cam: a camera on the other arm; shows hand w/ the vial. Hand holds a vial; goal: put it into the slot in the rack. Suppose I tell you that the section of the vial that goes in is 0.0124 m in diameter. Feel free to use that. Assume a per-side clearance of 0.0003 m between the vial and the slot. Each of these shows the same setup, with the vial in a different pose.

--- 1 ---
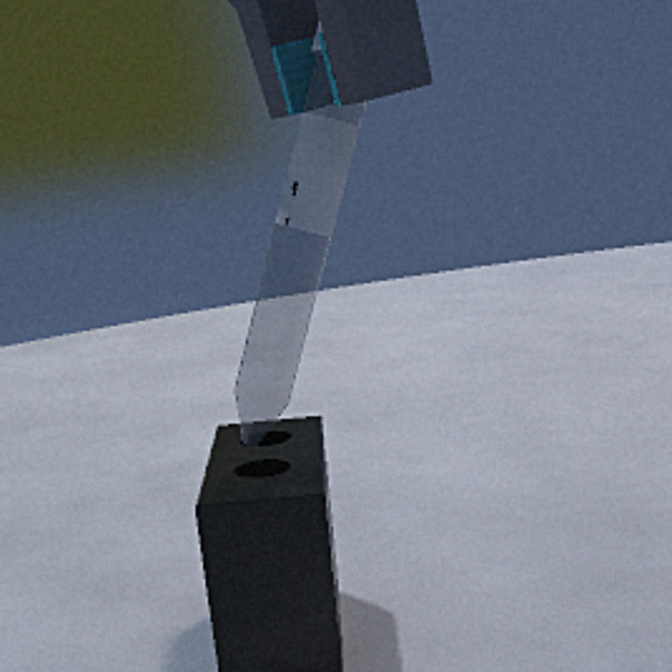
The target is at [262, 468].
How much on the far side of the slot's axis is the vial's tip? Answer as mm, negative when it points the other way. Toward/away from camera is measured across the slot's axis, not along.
-0.6

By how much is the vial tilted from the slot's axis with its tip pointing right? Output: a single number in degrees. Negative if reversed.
-20
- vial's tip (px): [249, 444]
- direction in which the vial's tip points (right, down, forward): [-0.24, 0.93, 0.28]

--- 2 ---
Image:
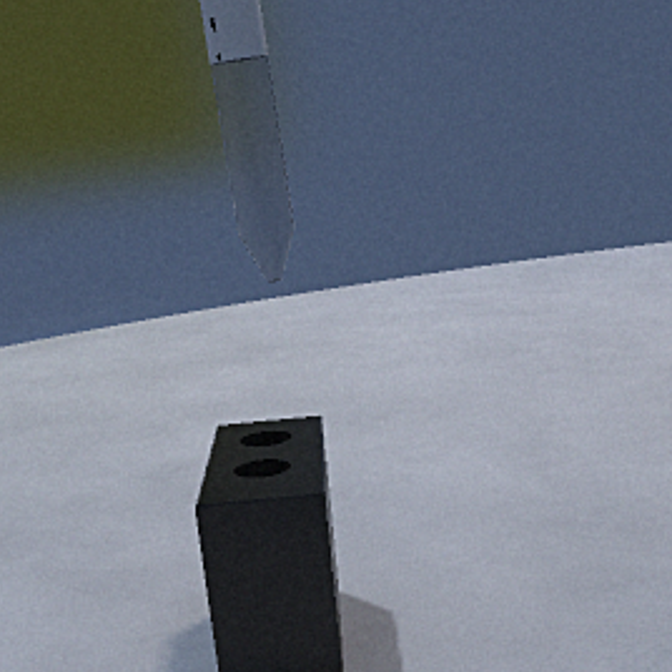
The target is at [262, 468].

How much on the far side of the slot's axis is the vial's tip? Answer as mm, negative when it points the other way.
+4.9

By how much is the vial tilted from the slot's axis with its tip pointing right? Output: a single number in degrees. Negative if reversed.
+3
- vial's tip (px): [274, 280]
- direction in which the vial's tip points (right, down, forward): [0.15, 0.93, 0.34]

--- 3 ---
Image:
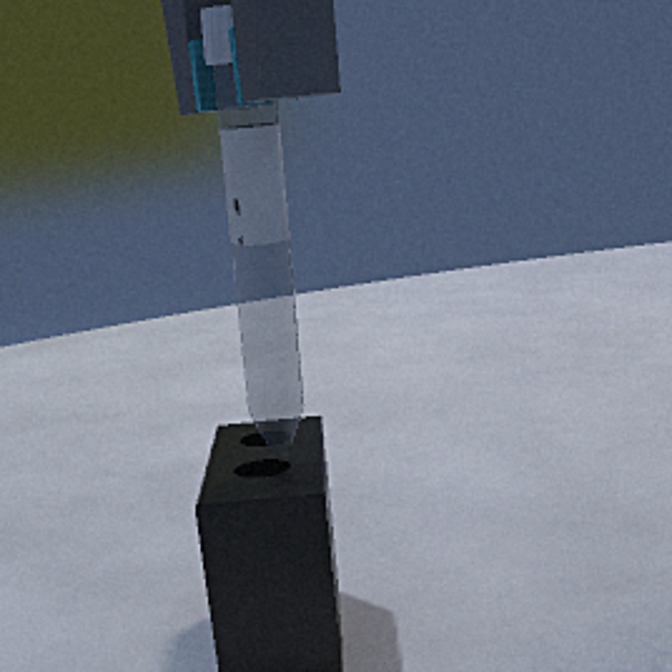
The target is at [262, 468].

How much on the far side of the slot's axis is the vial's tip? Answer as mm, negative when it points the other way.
+0.7

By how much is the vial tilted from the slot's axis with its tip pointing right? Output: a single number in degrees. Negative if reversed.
-1
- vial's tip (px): [280, 455]
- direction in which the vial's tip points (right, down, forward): [0.09, 0.92, 0.39]

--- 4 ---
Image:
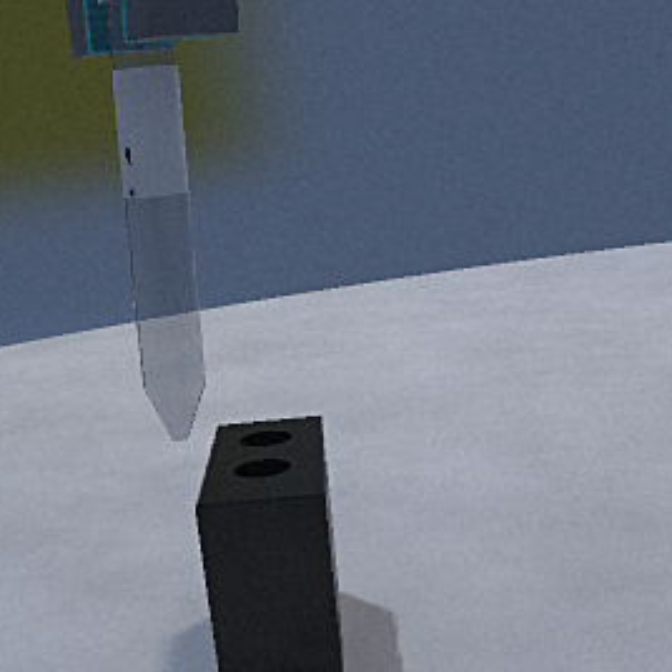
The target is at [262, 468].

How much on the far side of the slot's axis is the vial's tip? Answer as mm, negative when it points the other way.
-23.2

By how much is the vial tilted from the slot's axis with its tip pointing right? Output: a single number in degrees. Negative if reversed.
-2
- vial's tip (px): [180, 439]
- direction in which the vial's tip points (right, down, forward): [0.07, 0.94, 0.34]

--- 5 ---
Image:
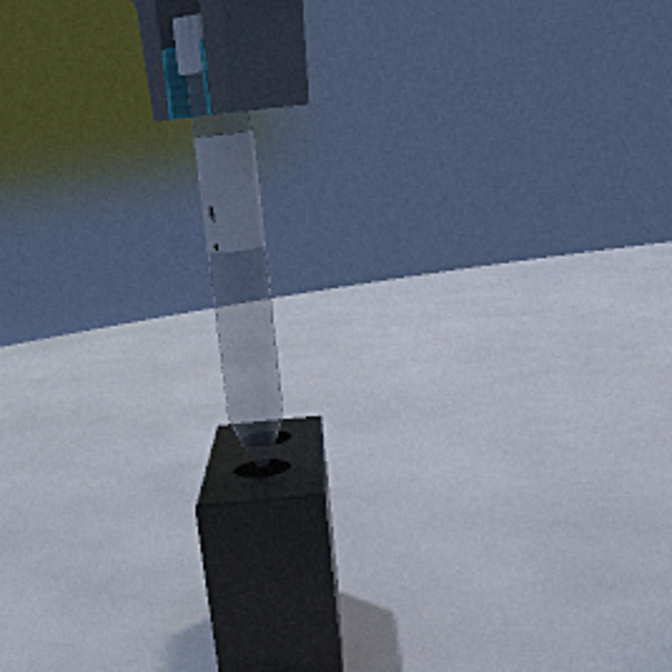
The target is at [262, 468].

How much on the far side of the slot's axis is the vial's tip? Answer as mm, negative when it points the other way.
0.0

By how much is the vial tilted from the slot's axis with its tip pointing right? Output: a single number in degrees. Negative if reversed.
0
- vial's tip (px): [261, 464]
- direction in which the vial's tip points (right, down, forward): [0.11, 0.93, 0.35]

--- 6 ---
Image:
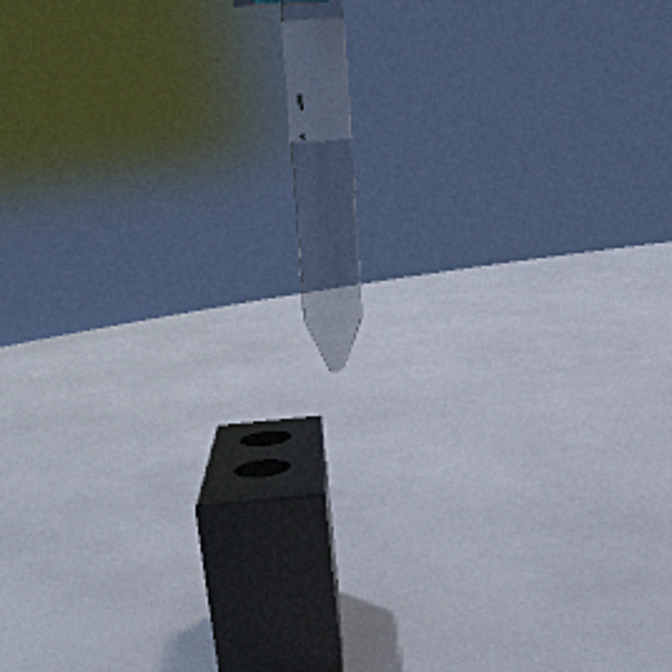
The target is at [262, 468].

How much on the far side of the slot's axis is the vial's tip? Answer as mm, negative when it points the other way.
-7.3

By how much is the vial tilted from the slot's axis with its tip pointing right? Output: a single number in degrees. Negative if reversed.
-2
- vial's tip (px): [336, 370]
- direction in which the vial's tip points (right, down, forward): [0.07, 0.92, 0.38]

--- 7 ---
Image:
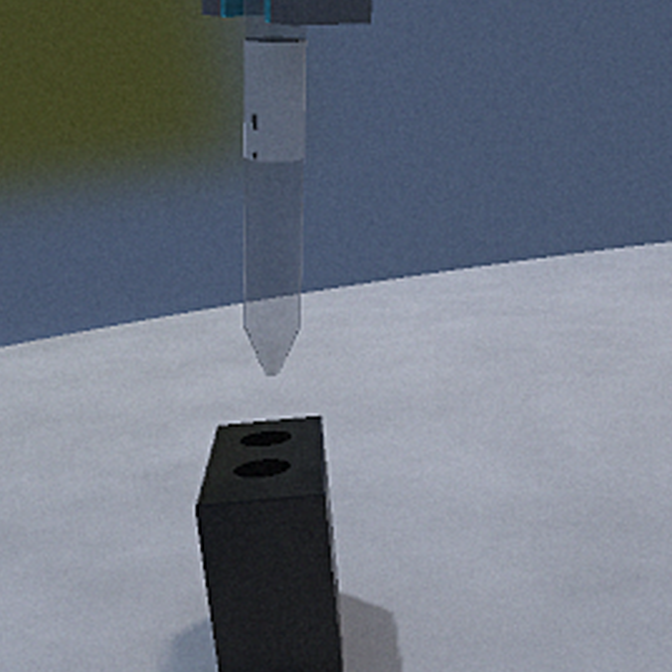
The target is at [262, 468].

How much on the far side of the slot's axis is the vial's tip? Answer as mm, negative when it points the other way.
+2.9

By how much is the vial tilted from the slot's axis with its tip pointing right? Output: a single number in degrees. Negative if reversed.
-6
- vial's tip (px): [271, 373]
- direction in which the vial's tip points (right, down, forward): [-0.01, 0.87, 0.49]

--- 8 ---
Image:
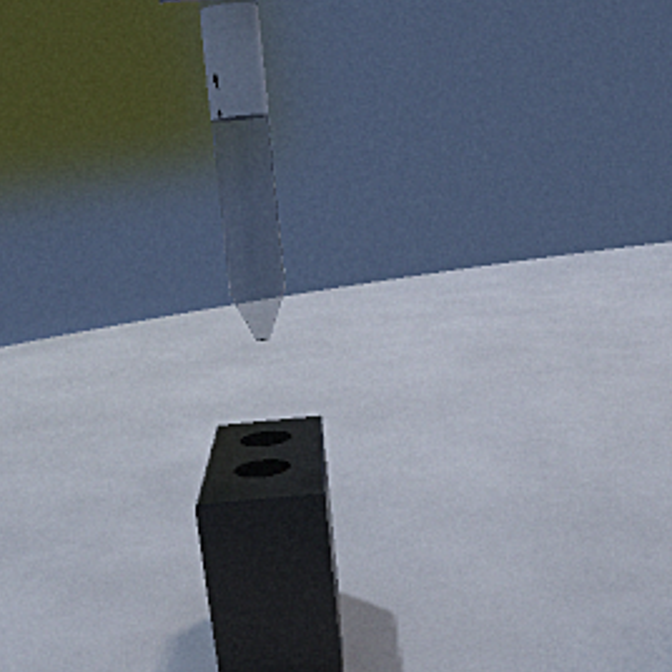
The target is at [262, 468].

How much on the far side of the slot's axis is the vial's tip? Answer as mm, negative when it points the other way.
+2.4

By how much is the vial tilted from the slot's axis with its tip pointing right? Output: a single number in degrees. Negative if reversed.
-1
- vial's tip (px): [262, 339]
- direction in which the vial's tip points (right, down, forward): [0.10, 0.96, 0.27]
